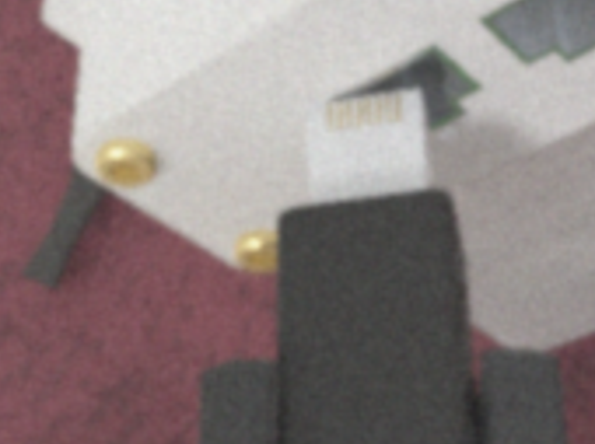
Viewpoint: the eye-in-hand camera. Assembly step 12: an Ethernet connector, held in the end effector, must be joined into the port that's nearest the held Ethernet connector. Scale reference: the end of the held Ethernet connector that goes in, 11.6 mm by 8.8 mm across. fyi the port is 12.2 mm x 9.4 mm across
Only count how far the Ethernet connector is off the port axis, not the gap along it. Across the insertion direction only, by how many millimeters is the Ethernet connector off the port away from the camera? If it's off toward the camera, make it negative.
+2.5 mm
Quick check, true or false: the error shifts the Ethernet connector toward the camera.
False
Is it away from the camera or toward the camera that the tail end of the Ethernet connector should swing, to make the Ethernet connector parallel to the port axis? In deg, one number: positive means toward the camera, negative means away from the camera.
1
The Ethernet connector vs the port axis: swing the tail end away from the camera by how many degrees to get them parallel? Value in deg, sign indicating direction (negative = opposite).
-1
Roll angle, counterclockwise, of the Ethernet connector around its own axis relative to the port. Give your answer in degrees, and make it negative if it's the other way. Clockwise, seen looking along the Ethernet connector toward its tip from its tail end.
-27
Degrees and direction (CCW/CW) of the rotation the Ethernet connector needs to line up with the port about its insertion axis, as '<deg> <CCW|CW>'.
27 CCW
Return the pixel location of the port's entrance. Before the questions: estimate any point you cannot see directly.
(403, 95)
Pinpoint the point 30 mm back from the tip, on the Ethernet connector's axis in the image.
(379, 368)
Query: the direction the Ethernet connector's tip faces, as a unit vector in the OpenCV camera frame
[-0.01, -0.88, 0.47]
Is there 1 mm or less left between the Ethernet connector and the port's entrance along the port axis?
yes
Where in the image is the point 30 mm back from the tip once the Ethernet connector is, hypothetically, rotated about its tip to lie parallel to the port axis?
(380, 366)
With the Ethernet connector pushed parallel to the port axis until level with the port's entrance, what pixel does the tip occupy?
(368, 113)
